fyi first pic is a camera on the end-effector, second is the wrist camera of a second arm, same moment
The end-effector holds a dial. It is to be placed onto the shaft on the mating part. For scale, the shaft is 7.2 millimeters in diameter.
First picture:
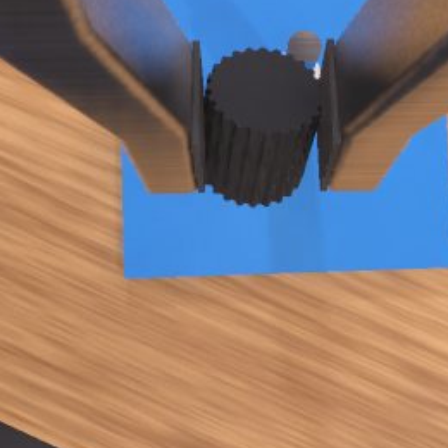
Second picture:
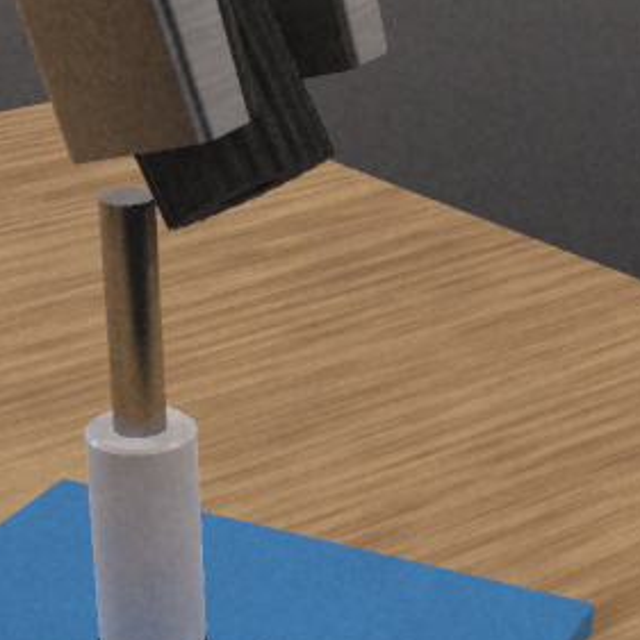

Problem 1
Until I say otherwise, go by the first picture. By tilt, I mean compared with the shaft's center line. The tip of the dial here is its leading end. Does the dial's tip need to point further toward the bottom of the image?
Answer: No

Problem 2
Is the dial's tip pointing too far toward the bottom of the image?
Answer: Yes

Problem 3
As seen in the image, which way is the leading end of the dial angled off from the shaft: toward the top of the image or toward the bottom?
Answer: bottom

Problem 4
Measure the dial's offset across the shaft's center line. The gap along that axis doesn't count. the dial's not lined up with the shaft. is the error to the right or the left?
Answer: to the left

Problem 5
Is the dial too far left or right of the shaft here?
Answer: left

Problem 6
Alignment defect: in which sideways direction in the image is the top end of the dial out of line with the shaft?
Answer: Right

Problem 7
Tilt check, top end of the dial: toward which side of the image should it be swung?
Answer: Left

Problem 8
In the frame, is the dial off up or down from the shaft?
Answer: down

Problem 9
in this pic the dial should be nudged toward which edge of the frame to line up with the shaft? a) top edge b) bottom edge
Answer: a
